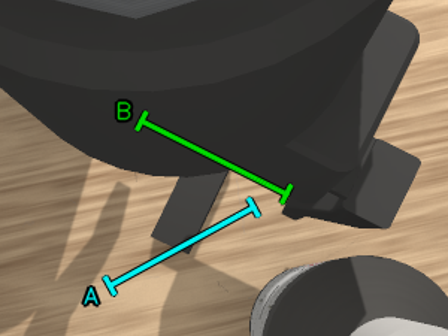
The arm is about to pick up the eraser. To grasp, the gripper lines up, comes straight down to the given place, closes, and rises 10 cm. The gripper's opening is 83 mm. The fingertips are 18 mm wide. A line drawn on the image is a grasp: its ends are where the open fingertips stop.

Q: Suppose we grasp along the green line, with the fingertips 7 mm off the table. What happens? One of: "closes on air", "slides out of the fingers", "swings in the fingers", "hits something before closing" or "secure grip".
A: secure grip
